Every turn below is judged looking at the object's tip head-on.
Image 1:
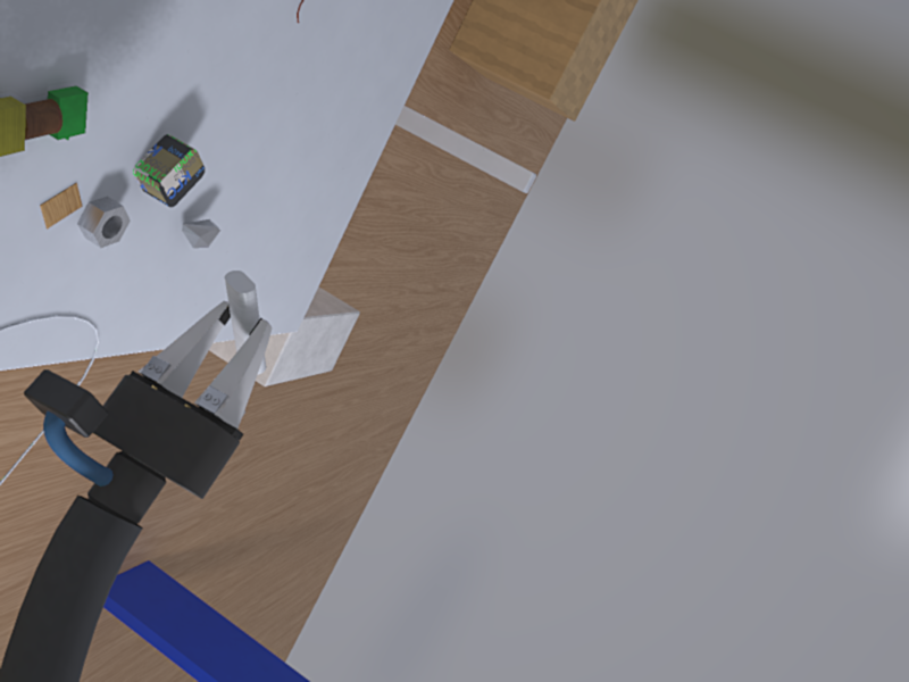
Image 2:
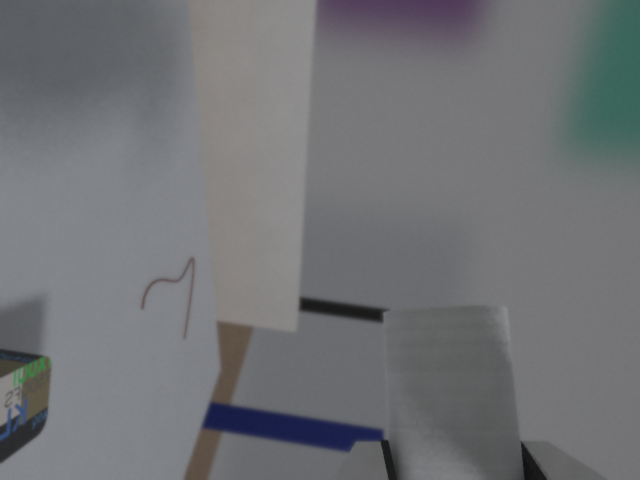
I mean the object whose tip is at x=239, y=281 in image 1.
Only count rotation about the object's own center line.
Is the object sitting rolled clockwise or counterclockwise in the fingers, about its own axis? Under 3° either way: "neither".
Clockwise
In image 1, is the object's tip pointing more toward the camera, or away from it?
Toward
